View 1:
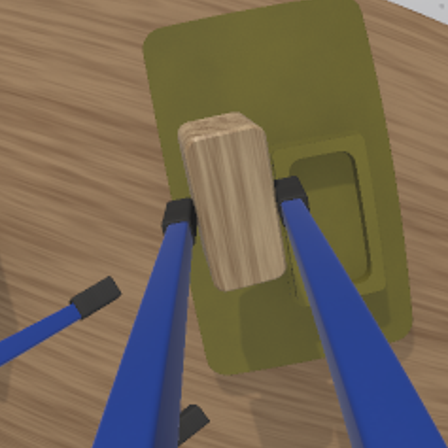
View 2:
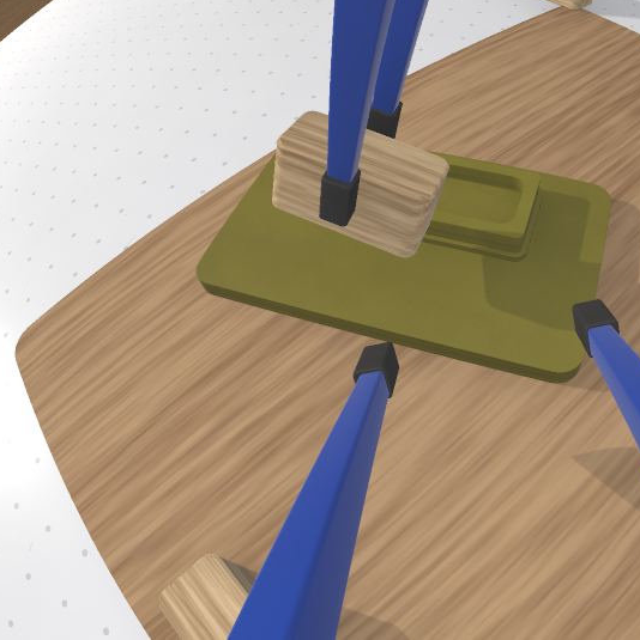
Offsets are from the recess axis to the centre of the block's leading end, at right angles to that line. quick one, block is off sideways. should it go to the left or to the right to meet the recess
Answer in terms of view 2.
to the right
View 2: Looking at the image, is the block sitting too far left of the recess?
Yes
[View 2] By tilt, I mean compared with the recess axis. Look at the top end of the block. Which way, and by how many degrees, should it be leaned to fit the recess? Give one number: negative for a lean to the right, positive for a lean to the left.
+18°
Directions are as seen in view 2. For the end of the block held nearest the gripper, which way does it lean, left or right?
right
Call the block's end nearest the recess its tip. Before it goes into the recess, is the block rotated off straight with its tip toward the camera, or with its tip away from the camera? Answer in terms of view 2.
It's rotated with its tip toward the camera.
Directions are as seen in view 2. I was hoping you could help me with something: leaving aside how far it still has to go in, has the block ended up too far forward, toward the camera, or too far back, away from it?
forward
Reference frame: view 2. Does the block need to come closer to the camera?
No.
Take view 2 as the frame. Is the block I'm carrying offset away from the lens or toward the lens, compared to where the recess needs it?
It's offset toward the lens.
